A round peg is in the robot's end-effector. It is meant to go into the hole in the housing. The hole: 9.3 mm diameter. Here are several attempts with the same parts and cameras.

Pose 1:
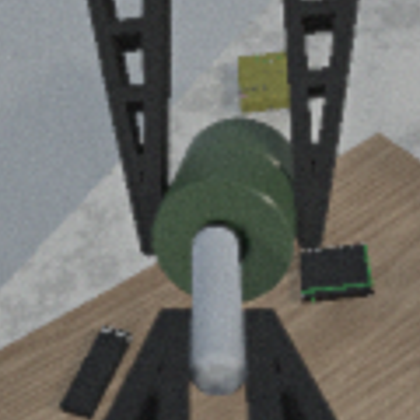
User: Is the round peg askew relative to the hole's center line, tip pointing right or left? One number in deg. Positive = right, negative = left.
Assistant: -9
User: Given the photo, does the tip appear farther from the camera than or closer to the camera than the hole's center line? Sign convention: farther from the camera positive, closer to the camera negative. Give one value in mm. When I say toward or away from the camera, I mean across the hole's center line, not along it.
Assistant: -4.9
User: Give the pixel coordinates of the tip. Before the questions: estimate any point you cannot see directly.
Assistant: (215,243)
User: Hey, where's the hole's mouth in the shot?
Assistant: (221,246)
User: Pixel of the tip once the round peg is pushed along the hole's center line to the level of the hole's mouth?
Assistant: (222,220)

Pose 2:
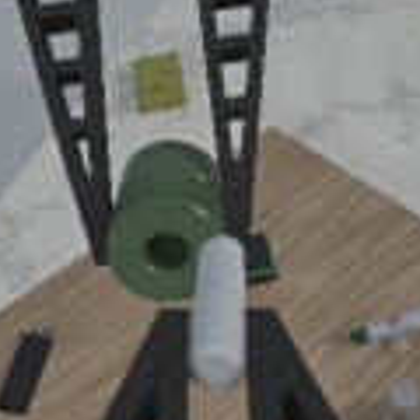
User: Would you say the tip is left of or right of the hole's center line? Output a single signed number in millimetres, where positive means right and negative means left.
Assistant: 9.9
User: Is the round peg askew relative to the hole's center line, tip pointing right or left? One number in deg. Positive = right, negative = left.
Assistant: 3
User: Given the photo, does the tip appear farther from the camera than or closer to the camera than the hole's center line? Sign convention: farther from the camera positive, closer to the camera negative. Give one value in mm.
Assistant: -17.6
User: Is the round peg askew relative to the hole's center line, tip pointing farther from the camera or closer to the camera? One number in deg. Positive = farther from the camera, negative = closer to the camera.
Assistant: 6
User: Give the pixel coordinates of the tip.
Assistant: (222,253)
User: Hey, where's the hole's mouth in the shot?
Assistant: (166,254)
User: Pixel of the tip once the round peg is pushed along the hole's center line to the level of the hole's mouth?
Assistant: (219,177)

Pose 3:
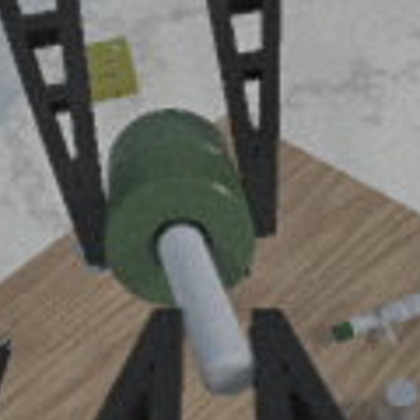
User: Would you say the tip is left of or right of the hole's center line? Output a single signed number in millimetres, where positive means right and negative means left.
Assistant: 0.0
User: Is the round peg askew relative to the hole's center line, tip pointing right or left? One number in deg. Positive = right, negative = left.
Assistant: -7
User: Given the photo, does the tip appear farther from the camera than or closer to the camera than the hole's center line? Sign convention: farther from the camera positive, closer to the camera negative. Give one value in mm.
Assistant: -1.7
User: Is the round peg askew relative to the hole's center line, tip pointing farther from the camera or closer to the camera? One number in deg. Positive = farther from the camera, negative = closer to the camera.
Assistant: -1
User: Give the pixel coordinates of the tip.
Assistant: (179,241)
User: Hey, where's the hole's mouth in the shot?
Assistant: (180,246)
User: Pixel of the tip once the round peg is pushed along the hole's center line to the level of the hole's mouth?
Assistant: (179,237)

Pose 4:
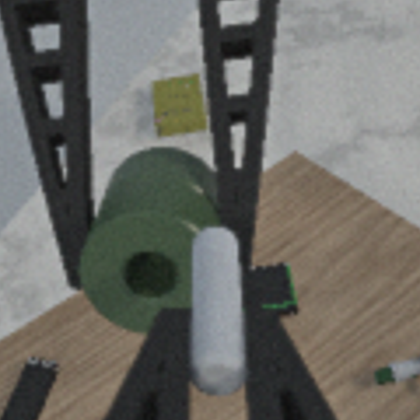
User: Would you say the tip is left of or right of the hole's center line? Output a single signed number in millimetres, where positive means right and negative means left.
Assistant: 9.9
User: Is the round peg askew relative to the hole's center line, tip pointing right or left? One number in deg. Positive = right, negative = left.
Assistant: -3
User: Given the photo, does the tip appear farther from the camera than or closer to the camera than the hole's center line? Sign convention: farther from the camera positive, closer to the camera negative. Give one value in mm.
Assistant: -10.6
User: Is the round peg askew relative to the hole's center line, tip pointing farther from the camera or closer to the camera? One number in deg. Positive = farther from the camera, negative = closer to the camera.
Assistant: -2
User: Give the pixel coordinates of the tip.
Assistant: (215,243)
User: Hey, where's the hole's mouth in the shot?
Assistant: (150,277)
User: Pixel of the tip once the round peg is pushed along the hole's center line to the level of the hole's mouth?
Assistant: (216,230)

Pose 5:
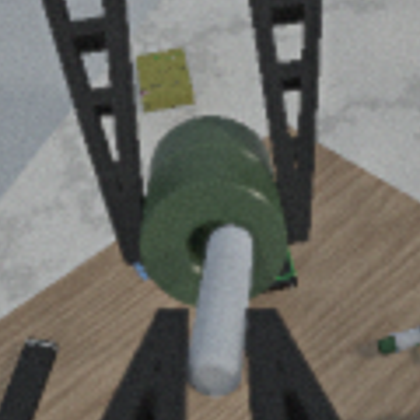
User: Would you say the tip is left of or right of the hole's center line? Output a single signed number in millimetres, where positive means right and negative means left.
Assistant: 2.8
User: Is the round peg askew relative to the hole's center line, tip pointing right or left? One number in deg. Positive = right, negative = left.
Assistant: 6
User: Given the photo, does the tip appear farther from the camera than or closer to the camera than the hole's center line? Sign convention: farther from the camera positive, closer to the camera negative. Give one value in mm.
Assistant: -3.2
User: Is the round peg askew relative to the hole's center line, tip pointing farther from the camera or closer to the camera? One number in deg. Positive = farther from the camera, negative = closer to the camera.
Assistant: -1
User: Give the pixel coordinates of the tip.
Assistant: (231,242)
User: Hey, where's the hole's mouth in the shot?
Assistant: (214,248)
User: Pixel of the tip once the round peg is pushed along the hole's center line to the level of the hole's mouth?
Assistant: (230,230)

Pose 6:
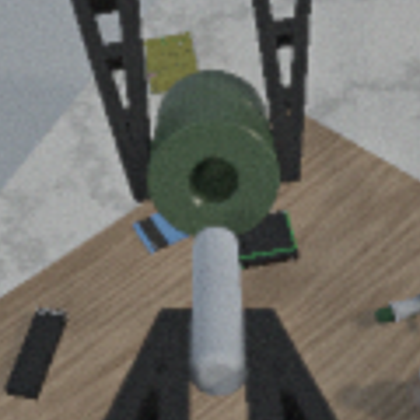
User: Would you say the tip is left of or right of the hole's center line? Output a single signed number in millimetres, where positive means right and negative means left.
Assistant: 0.0
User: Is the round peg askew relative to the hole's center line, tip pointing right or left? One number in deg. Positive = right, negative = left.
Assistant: 0
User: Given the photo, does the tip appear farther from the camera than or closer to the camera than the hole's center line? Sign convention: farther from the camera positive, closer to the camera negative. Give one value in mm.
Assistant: 0.0
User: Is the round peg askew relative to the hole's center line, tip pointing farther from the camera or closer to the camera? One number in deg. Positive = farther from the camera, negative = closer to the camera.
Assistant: 0
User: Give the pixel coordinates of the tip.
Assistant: (215,243)
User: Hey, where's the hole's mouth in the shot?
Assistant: (213,183)
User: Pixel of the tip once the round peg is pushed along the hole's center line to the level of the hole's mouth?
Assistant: (213,183)

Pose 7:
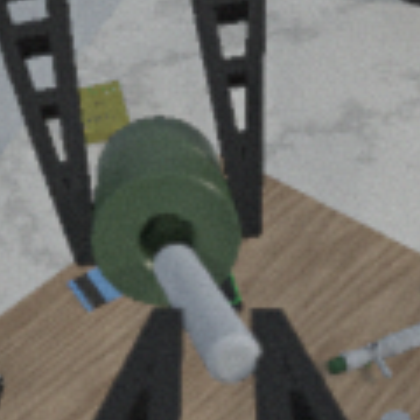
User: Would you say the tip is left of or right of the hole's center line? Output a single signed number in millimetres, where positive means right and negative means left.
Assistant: 0.7
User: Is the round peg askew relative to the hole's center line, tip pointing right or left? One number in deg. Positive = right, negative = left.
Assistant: -10
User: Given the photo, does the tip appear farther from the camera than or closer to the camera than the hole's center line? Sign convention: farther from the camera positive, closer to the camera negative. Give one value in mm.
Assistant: 2.1
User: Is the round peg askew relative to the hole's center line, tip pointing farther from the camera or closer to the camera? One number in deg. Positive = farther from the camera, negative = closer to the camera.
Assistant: 5
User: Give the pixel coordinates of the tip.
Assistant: (174,262)
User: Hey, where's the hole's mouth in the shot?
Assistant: (166,243)
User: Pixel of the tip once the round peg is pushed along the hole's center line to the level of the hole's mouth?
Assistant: (172,254)

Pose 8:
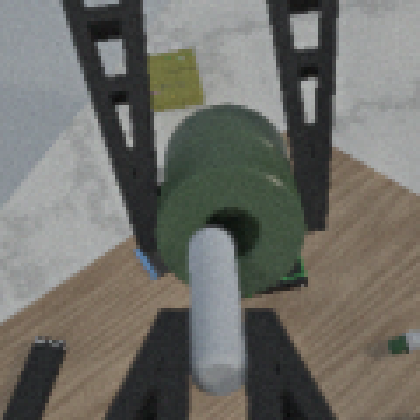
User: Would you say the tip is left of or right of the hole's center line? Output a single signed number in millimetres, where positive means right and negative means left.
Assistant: -3.2
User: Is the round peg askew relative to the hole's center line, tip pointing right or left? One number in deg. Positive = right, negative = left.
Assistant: -1
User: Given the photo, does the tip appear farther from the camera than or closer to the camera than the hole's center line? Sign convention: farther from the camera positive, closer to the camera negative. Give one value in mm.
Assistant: -0.5
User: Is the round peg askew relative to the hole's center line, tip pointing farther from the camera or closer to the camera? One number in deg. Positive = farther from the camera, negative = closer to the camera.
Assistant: 0
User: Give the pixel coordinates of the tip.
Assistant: (211,243)
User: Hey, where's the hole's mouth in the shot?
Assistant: (231,235)
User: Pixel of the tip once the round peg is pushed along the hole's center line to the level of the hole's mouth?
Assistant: (211,233)
